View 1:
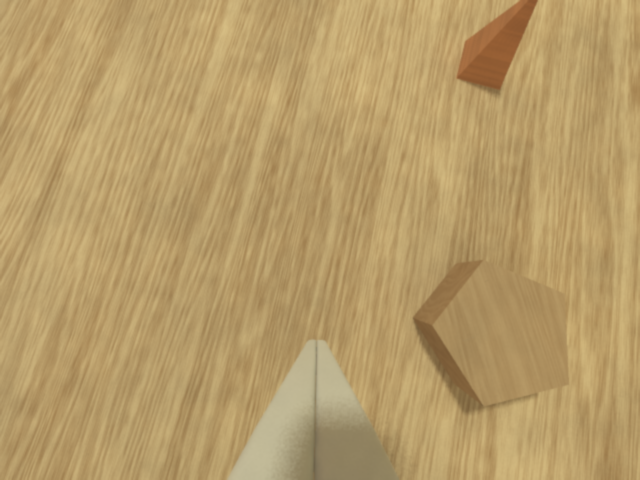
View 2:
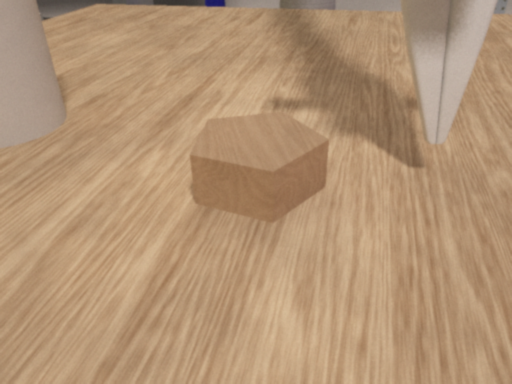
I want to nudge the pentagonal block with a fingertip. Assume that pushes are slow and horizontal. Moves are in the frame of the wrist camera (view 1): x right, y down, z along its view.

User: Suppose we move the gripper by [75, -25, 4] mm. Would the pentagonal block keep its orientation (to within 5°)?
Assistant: No

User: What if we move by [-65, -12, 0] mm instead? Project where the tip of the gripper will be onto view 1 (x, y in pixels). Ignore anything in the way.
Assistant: [183, 320]
